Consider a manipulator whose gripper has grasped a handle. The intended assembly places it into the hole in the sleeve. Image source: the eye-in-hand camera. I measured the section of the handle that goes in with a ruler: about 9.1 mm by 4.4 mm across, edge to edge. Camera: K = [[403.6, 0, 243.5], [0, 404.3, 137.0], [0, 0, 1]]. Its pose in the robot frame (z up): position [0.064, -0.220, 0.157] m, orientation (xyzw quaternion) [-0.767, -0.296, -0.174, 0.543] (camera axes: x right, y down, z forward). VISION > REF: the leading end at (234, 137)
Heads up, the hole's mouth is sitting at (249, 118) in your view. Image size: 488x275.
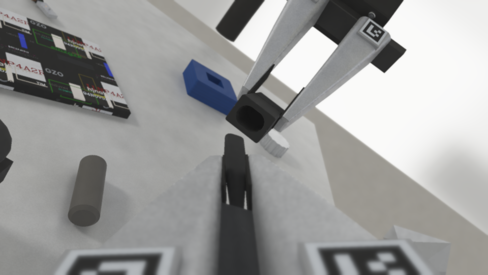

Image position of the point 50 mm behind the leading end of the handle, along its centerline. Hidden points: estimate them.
(235, 174)

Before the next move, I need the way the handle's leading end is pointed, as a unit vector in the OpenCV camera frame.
[-0.03, -0.26, 0.96]

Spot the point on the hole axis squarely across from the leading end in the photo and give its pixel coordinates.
(243, 122)

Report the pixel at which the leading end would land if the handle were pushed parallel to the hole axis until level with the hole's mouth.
(241, 132)

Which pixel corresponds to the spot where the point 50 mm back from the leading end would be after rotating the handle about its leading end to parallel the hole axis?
(205, 155)

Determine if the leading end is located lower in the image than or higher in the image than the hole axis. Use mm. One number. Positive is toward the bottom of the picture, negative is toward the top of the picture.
7.0

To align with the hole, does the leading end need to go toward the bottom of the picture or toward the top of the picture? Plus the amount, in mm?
up, 7.0 mm

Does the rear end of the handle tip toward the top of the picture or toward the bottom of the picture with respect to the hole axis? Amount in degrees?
down, 7.8°

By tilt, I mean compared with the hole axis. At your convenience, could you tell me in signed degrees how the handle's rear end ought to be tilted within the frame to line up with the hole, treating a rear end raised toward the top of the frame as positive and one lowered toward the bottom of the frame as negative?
+7.8°

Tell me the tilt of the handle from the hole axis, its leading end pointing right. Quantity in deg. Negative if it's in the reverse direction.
-12.1

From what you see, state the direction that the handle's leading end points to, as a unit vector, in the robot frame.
[-0.25, 0.95, -0.17]

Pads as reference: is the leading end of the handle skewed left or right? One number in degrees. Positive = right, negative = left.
0.0

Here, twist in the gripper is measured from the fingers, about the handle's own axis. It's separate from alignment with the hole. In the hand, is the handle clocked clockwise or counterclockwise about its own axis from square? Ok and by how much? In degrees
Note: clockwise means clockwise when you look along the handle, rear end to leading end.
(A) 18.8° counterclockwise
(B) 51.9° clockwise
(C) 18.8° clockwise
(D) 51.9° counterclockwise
C

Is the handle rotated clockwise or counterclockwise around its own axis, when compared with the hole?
counterclockwise

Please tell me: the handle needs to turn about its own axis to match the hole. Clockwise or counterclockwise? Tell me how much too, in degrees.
clockwise, 18.3°

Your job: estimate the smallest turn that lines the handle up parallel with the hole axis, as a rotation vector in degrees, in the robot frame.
[2, -2, -14]
